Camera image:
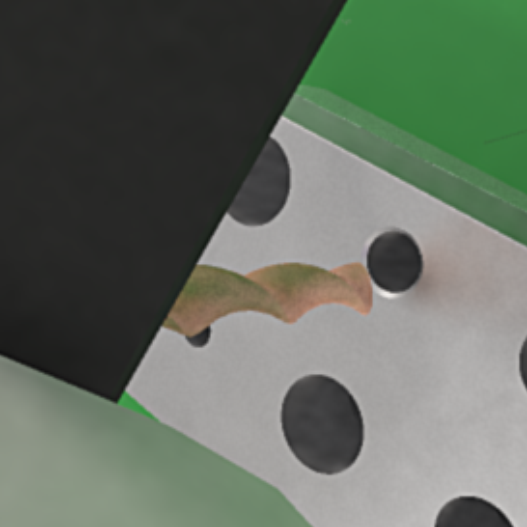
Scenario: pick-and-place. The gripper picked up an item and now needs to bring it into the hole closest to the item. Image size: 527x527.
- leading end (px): [361, 288]
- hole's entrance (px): [391, 262]
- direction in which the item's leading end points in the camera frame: [0.56, 0.03, 0.82]
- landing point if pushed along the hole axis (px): [387, 284]
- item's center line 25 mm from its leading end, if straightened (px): [287, 301]
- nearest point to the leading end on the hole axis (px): [365, 266]
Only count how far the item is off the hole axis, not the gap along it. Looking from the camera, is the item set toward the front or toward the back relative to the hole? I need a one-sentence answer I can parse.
It is set toward the back.
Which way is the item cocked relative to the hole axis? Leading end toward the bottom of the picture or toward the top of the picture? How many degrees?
3° down
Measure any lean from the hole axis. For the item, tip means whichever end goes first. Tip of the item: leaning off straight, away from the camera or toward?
Away
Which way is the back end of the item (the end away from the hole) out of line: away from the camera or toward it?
Toward it
